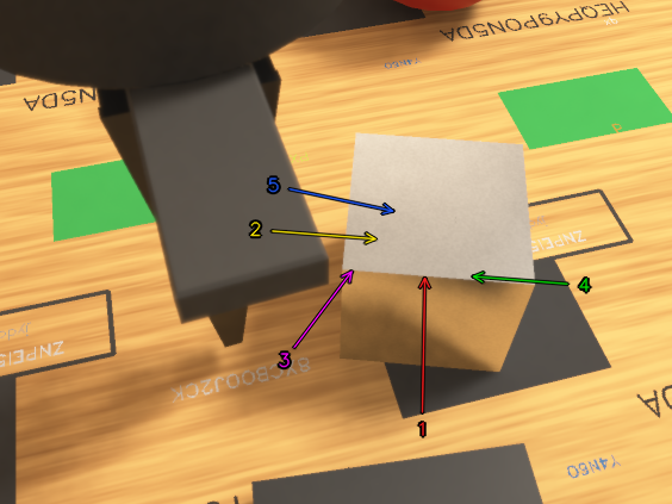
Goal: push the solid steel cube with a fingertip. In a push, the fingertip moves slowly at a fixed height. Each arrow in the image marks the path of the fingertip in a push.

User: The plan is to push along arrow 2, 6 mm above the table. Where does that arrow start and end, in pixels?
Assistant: From (272, 231) to (375, 238)

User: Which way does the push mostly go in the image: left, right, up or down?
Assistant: right

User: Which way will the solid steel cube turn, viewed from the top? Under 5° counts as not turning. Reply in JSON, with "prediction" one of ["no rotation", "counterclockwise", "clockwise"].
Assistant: {"prediction": "clockwise"}
